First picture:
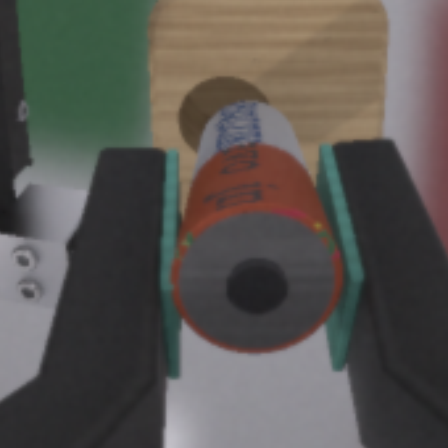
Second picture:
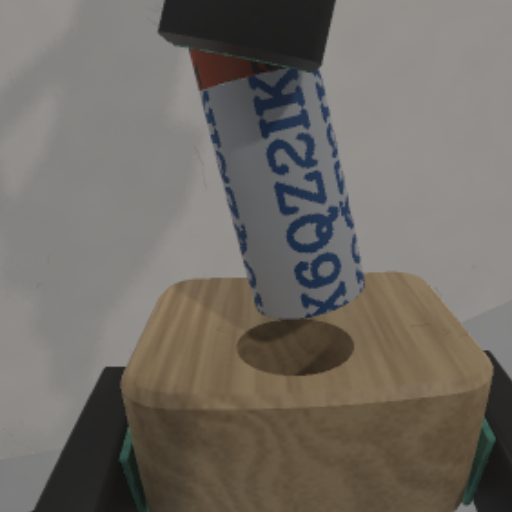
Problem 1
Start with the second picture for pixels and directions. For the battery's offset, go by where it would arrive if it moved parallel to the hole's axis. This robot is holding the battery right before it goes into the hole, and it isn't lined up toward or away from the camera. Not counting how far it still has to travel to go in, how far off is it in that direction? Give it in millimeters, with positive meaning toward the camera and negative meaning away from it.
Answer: -3.7 mm

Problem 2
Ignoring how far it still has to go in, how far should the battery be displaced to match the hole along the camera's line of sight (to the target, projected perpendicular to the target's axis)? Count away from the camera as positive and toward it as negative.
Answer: -3.7 mm

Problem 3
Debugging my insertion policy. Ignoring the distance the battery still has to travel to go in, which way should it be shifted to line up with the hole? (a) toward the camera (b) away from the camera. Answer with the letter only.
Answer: a

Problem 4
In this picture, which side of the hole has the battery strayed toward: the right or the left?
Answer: It has strayed toward the right.

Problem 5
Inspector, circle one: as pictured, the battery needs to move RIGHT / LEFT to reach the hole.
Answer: Left

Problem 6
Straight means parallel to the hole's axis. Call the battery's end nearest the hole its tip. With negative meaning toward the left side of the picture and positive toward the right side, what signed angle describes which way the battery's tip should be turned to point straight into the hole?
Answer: -12°
